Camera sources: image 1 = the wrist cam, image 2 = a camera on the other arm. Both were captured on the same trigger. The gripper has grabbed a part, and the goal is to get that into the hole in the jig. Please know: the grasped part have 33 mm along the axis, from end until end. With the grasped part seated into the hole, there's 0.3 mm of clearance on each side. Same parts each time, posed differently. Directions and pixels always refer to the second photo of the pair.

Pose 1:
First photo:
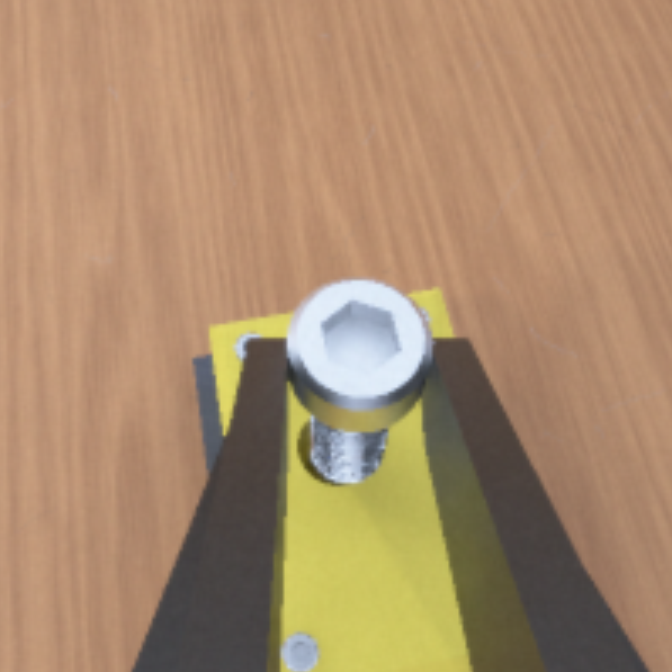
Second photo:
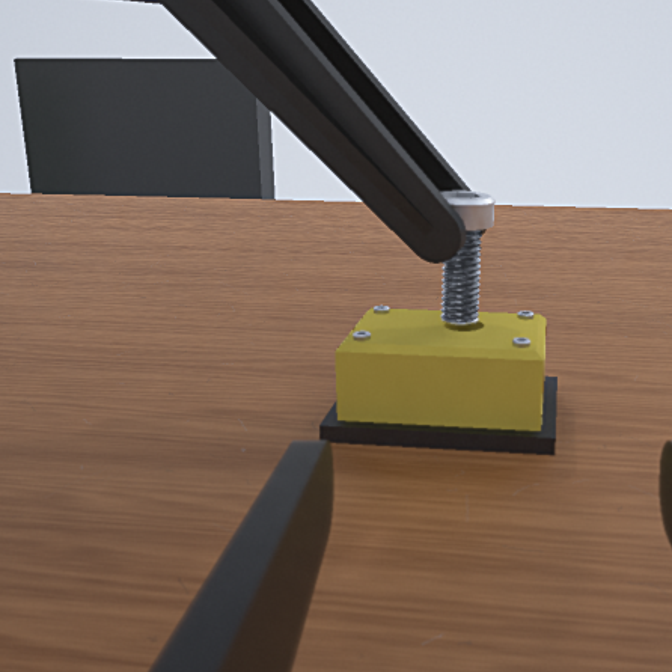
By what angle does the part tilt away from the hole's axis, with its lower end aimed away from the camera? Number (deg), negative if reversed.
1
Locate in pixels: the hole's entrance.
(464, 325)
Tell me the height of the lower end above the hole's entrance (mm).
1.8 mm

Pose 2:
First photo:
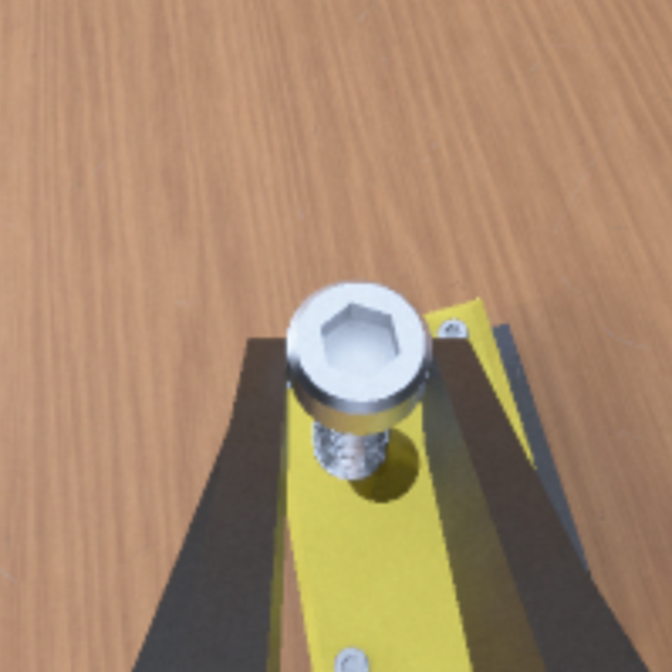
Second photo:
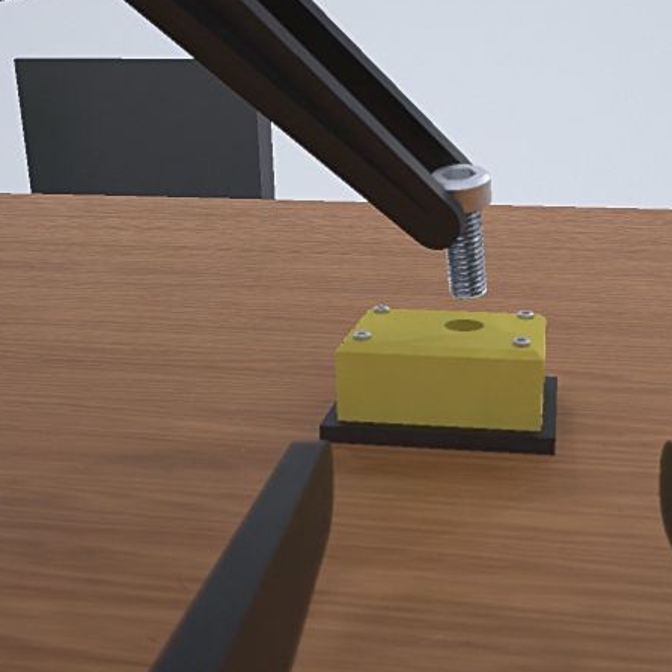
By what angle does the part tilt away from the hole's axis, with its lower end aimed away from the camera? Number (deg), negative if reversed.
13
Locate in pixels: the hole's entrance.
(464, 325)
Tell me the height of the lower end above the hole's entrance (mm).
8.4 mm

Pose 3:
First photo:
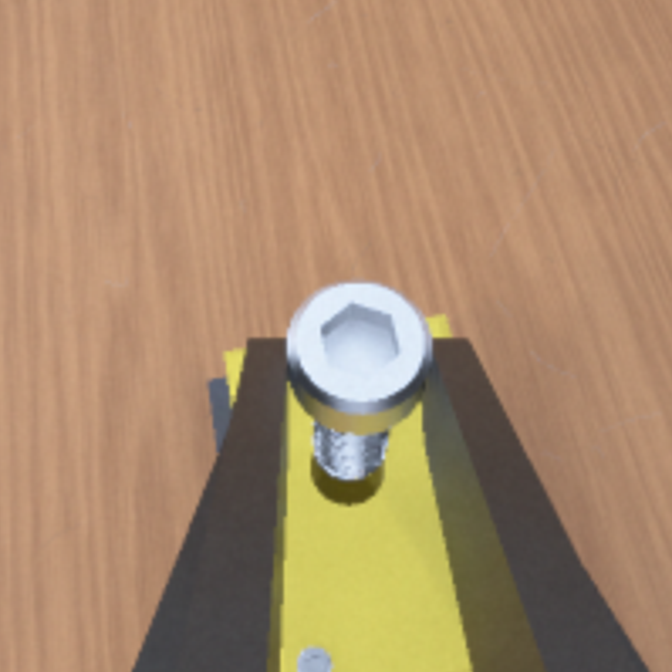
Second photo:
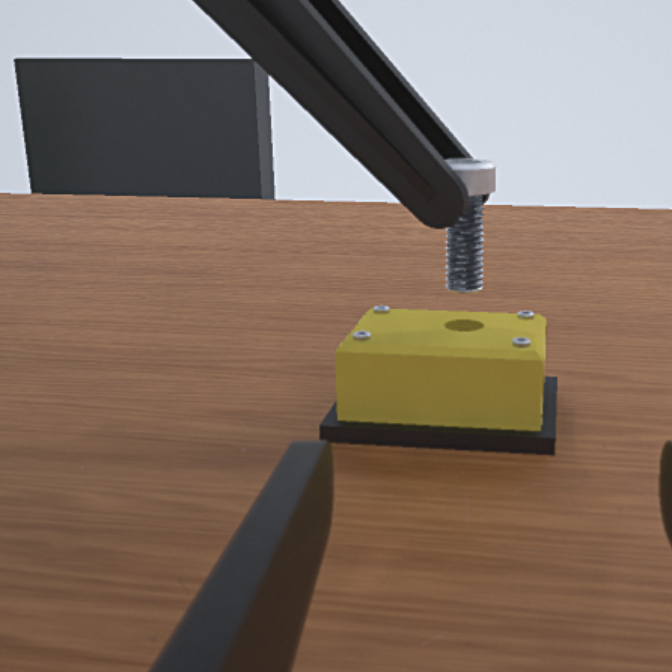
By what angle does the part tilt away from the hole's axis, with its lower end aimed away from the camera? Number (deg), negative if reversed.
0
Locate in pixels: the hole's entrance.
(464, 325)
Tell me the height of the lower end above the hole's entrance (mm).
9.9 mm

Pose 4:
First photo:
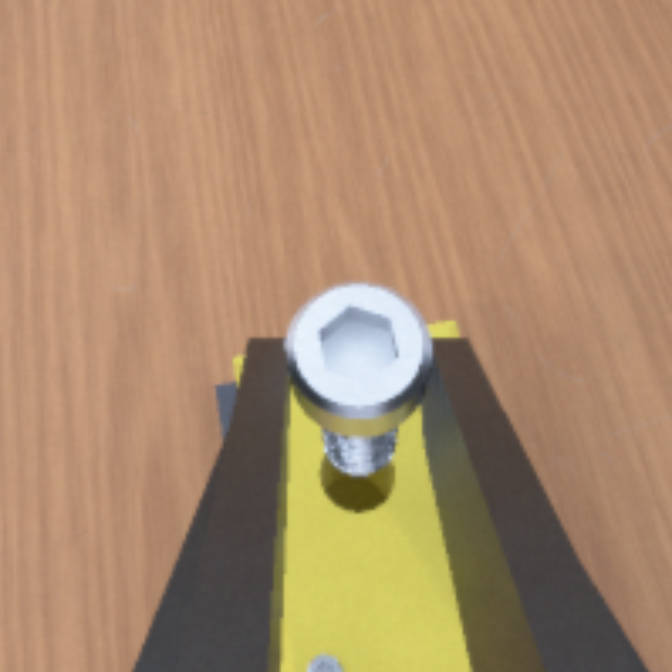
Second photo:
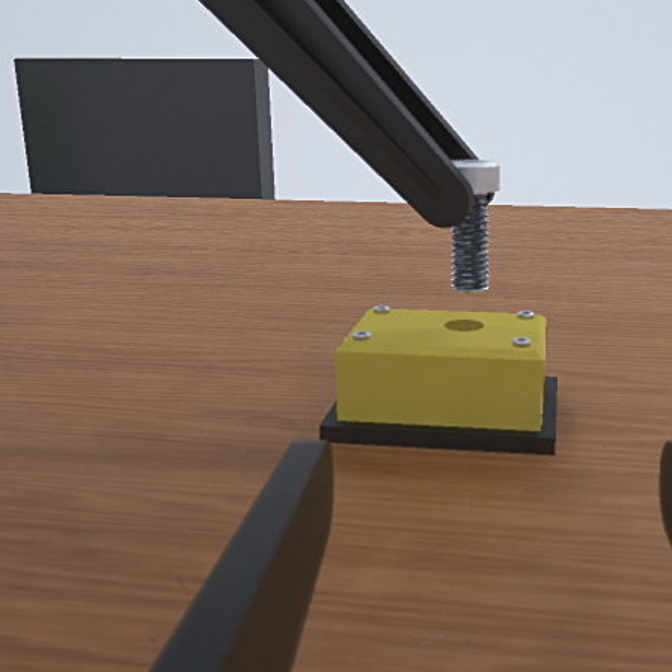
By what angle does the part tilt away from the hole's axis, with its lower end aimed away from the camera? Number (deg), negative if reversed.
-3
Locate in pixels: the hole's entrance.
(464, 325)
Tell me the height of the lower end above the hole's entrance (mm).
9.9 mm

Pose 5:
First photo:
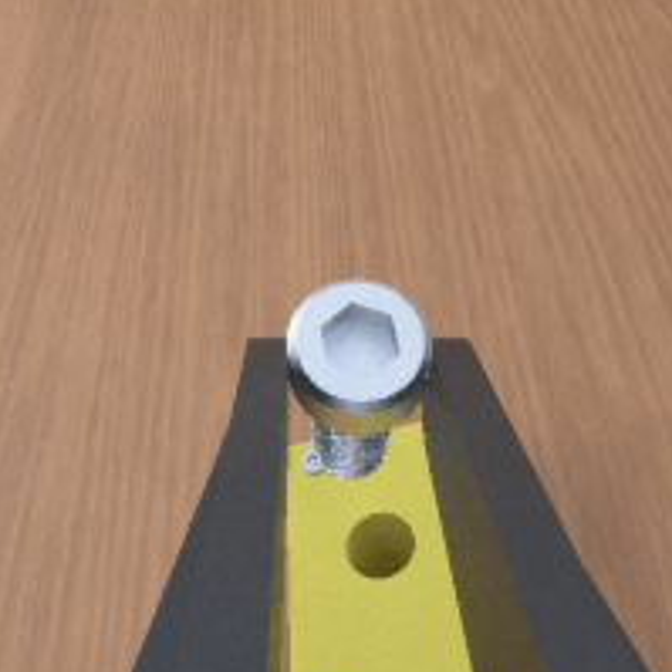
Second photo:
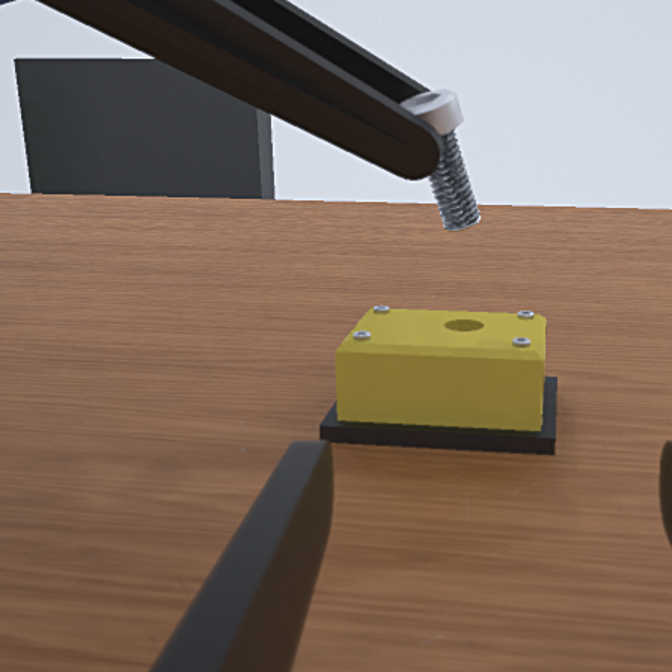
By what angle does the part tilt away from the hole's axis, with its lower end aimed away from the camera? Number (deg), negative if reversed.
12
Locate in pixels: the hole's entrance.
(464, 325)
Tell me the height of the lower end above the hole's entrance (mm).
27.2 mm
